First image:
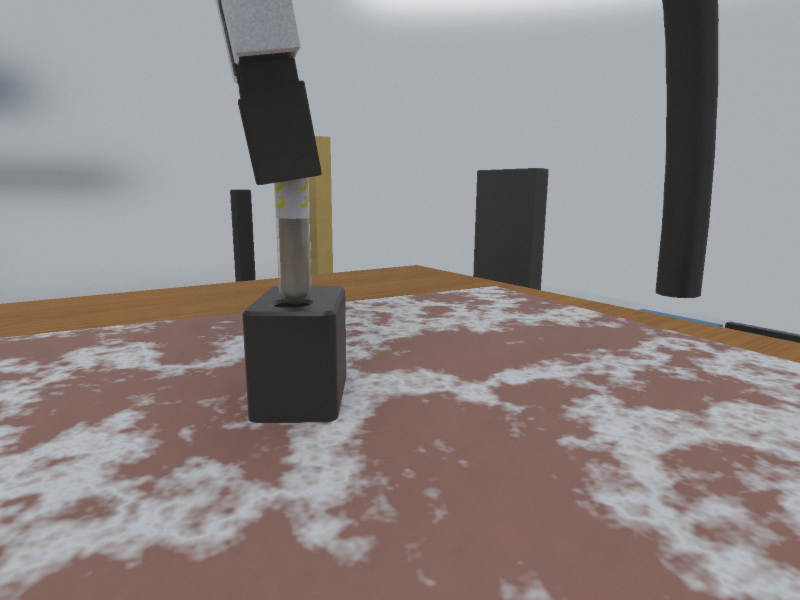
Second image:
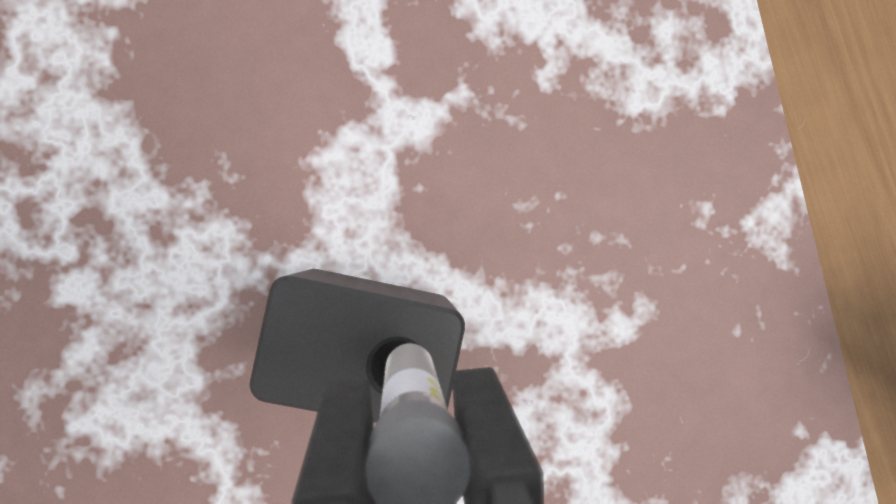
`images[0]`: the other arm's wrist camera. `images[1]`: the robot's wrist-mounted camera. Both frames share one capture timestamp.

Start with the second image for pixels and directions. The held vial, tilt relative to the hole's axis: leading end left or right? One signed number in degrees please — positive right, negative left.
-0.3

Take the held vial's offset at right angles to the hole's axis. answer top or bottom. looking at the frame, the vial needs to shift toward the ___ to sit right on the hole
bottom

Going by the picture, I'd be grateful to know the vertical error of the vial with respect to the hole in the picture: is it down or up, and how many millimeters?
Up, 1.6 mm

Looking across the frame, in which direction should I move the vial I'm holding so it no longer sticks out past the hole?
To the left.

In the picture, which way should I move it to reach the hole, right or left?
left

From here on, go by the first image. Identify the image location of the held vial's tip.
(295, 304)

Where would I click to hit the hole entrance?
(291, 302)

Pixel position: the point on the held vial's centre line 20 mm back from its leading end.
(294, 256)

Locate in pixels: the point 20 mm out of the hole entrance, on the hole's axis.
(289, 255)

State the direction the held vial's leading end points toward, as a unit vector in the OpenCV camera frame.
[-0.01, 0.98, 0.21]

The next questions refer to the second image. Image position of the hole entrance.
(397, 367)

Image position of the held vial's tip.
(409, 362)

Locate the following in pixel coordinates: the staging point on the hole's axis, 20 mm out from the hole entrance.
(396, 386)

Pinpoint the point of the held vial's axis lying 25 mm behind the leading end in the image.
(411, 385)

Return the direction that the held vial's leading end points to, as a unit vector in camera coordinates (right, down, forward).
[-0.09, -0.01, 1.00]

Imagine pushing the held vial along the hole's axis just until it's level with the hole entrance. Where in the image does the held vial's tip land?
(409, 362)

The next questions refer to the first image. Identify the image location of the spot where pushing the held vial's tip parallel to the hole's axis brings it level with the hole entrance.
(295, 304)
